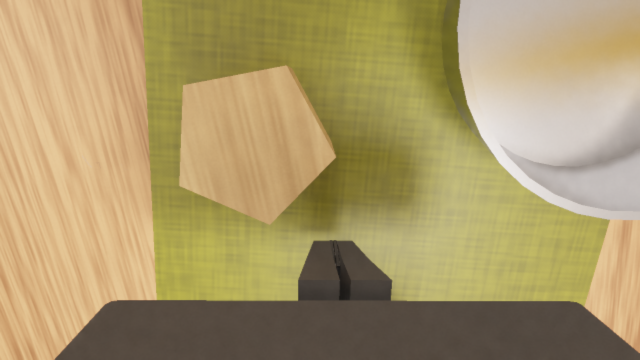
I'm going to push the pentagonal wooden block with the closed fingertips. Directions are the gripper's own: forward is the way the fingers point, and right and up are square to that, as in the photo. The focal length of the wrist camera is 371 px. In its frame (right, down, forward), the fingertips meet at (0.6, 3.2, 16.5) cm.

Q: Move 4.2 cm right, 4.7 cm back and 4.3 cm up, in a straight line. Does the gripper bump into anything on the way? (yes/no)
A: no

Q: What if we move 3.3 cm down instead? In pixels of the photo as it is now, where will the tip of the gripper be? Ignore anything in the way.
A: (331, 317)
